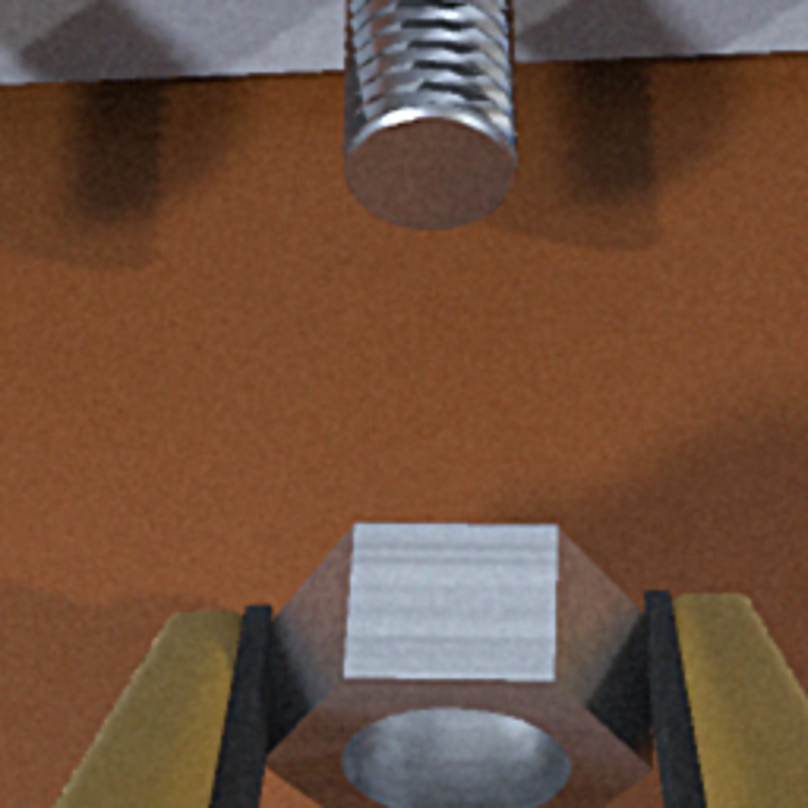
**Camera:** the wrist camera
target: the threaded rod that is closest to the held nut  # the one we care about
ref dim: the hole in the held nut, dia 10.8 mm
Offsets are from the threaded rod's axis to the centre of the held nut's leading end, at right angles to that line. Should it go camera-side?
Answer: No.
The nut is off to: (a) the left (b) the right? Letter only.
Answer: b
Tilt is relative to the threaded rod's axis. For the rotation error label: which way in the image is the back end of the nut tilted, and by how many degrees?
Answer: Left, 2°
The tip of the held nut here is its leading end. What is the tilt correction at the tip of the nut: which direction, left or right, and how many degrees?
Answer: Left, 2°
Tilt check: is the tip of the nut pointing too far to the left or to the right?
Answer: right
